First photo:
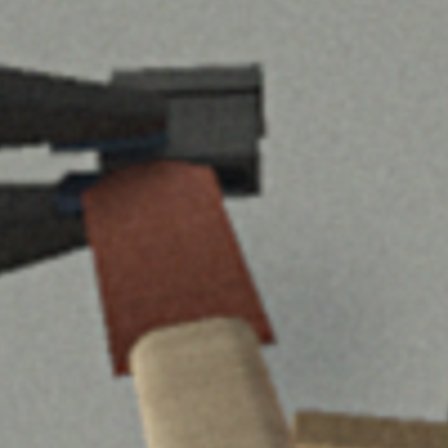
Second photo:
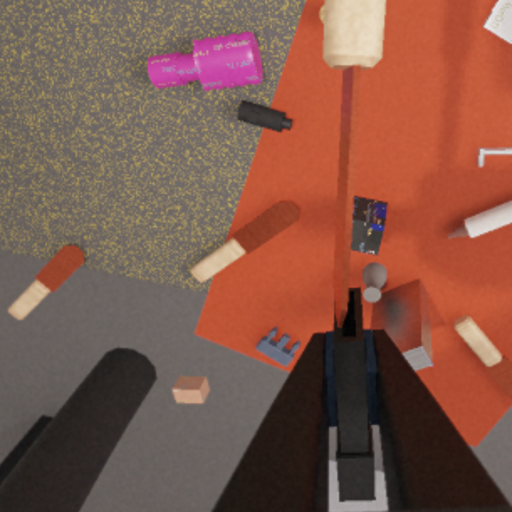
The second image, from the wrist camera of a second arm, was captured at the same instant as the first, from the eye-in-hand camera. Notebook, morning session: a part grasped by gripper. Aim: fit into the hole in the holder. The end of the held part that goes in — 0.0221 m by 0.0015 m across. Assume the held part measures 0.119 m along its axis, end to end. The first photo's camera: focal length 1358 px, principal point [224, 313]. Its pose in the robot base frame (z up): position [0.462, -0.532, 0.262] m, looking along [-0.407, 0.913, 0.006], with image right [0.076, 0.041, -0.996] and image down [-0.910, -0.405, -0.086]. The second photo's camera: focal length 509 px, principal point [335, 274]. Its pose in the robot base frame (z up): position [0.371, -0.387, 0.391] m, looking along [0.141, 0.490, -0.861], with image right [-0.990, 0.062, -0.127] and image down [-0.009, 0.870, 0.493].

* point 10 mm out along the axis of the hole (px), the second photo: [346, 281]
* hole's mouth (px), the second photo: [348, 312]
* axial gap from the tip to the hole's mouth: 1.1 mm
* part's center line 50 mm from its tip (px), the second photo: [348, 129]
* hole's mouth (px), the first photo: [179, 178]
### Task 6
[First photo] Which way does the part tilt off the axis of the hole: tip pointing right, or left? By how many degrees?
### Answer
left, 10.3°
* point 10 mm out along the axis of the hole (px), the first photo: [177, 197]
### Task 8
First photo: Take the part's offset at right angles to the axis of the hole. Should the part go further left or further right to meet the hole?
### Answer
right
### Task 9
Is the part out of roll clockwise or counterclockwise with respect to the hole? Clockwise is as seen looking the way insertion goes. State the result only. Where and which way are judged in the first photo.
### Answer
counterclockwise
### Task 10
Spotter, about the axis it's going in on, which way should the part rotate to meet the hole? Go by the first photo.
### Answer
Clockwise
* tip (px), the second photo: [338, 321]
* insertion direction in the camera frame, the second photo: [0.06, 0.89, 0.46]
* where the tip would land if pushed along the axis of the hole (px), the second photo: [338, 324]
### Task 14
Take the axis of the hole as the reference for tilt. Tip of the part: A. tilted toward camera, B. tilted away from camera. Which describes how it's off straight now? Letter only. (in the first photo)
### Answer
A
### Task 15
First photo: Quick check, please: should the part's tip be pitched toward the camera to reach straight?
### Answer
No
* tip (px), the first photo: [141, 167]
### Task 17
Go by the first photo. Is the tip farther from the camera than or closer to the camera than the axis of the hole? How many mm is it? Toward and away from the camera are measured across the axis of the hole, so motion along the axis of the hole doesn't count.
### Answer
closer, 1.4 mm
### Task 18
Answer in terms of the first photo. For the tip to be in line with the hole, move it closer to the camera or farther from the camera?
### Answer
farther
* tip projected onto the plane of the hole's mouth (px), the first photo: [142, 165]
